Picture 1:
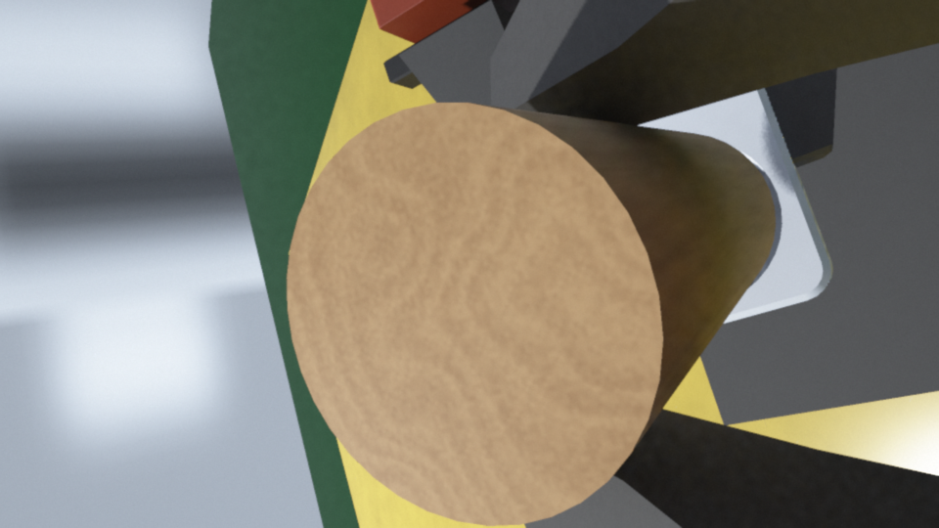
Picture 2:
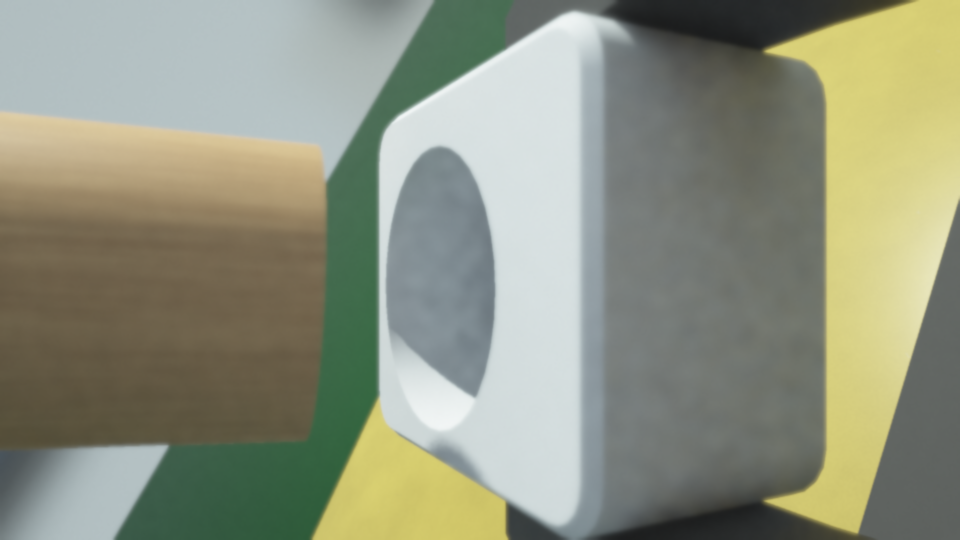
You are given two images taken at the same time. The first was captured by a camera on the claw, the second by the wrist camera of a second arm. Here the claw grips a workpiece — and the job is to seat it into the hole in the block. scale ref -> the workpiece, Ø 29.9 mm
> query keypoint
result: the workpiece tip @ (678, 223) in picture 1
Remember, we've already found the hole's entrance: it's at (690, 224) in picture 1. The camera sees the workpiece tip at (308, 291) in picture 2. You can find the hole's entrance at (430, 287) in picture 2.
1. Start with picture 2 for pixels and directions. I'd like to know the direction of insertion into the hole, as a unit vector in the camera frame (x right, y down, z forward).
[0.89, 0.00, 0.45]

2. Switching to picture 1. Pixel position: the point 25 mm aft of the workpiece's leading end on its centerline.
(638, 240)

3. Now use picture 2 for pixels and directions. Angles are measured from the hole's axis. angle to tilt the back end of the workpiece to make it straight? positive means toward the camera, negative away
+8°

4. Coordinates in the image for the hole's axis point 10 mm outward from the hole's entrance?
(341, 288)

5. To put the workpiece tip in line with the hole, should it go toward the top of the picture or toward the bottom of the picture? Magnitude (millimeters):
0.4 mm up

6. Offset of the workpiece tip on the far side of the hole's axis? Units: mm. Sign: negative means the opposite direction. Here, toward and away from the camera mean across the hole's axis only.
0.8

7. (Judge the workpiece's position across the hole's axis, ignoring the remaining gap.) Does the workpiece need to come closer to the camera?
Yes.

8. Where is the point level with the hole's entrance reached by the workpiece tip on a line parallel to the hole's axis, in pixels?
(428, 290)

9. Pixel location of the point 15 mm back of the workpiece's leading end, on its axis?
(148, 286)

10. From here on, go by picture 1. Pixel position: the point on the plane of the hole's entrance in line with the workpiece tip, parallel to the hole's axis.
(693, 227)

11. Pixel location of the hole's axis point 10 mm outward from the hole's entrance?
(678, 221)

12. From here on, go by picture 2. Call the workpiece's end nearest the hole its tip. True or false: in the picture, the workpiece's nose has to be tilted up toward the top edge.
True

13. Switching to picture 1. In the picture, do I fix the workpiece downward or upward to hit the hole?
Fix it upward in the picture.

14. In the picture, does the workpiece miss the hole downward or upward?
It misses downward in the picture.
